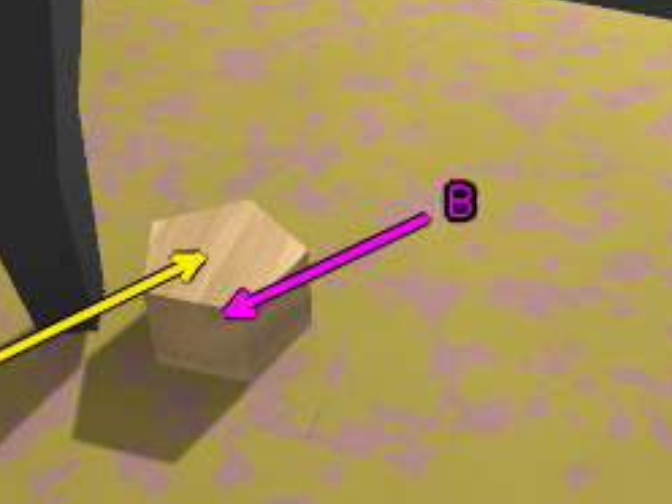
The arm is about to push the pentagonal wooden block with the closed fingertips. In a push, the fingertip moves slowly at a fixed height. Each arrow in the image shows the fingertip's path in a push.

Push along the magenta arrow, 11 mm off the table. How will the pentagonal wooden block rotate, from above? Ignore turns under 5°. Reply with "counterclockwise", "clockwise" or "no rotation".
clockwise
